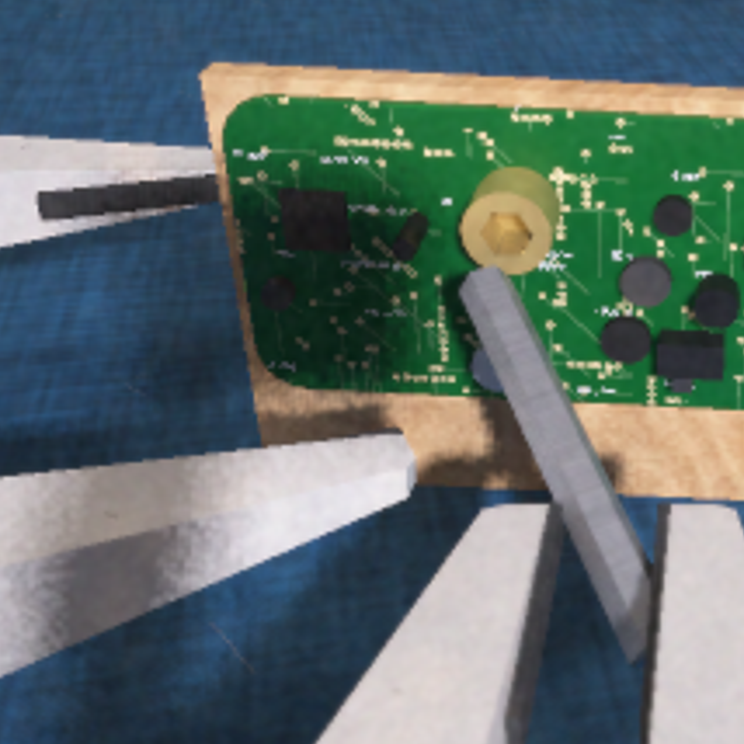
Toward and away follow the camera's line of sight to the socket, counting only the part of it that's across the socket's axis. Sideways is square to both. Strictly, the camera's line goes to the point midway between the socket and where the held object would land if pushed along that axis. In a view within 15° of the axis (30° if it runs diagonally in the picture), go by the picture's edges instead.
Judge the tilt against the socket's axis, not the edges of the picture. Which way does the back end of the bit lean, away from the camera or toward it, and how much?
Away from the camera, 9 degrees.
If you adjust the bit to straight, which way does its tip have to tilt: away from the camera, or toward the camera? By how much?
Away from the camera, 9 degrees
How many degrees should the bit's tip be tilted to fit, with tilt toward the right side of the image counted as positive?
34°
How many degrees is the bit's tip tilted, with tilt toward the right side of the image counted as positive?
-34°
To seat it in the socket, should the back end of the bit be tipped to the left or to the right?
left
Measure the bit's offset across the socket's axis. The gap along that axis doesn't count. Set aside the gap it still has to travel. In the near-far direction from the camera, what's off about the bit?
It's too near the camera.
